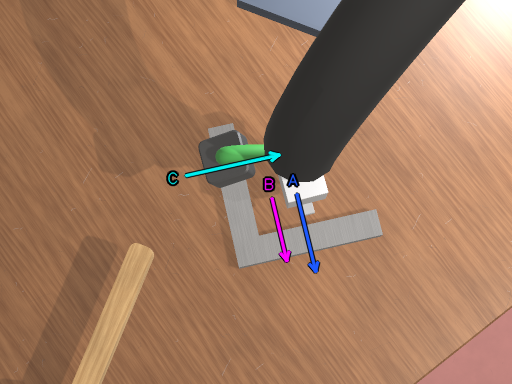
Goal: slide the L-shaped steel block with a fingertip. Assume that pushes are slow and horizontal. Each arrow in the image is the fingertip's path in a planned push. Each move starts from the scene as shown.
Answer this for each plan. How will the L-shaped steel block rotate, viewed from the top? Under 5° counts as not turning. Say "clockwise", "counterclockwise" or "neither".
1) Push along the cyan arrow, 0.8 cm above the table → clockwise
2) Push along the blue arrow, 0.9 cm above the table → clockwise
